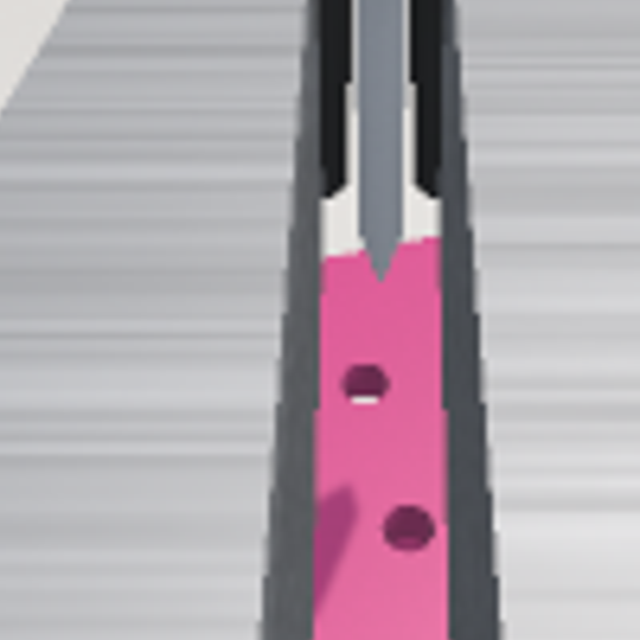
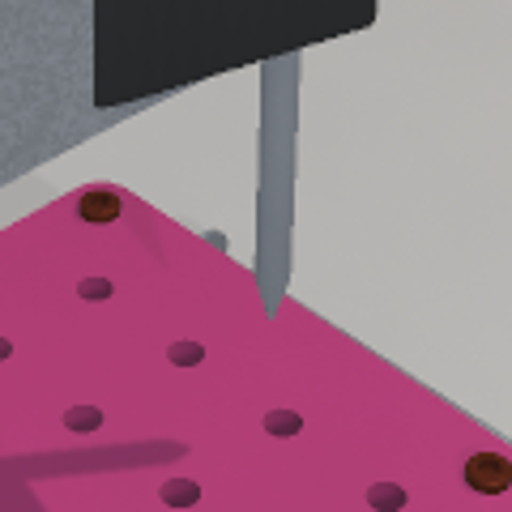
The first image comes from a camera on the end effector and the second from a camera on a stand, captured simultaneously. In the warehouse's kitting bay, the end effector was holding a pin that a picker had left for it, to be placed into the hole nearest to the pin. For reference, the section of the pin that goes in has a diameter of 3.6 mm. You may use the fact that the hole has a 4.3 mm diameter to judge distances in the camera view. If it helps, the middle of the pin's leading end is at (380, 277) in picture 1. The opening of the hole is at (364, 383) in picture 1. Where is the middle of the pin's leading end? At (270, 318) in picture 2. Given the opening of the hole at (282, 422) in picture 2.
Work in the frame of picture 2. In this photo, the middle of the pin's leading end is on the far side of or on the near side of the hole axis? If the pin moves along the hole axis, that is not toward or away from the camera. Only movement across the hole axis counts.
Near side
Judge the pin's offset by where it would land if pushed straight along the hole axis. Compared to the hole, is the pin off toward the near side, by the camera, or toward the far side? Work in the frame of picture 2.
Toward the near side, 3 mm.
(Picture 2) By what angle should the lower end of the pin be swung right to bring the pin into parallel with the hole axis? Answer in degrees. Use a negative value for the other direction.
0
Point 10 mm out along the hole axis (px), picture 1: (364, 305)
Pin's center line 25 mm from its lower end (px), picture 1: (380, 42)
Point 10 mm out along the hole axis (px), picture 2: (285, 350)
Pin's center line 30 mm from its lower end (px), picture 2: (280, 69)
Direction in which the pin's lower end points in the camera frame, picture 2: [-0.03, 0.83, 0.56]
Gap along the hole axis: 17 mm
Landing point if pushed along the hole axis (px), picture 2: (266, 440)
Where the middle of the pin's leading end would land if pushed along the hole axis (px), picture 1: (380, 410)
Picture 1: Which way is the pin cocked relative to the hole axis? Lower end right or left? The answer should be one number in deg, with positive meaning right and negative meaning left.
0
